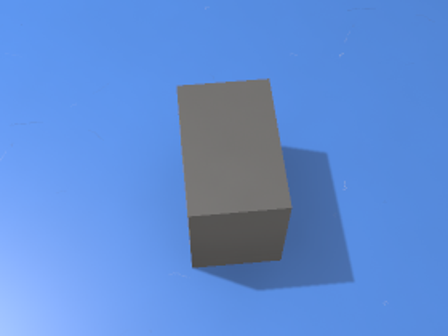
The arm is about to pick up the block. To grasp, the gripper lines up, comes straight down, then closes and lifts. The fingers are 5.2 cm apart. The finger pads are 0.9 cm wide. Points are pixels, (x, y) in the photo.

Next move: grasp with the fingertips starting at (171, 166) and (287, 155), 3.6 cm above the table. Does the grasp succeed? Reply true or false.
true
